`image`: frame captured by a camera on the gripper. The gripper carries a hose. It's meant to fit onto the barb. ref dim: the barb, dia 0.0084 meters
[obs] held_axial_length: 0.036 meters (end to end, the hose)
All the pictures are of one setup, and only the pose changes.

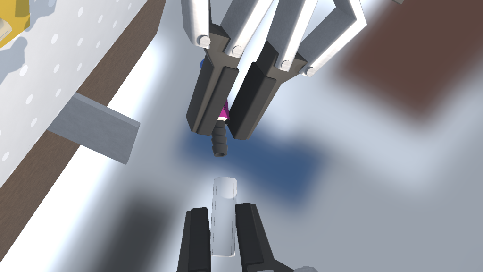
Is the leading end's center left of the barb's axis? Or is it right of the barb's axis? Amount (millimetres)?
Right, 1.3 mm

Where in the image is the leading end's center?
(225, 179)

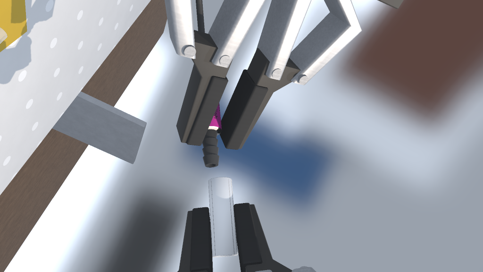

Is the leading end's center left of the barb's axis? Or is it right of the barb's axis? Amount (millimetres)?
Right, 3.5 mm

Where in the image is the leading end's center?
(219, 180)

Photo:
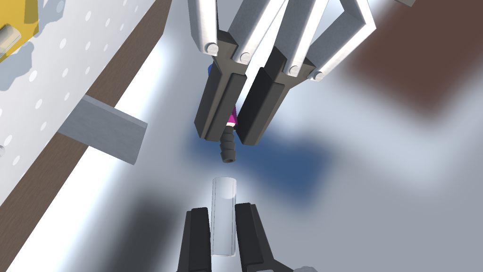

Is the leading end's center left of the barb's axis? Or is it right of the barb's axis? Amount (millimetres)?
Left, 3.2 mm

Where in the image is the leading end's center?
(224, 179)
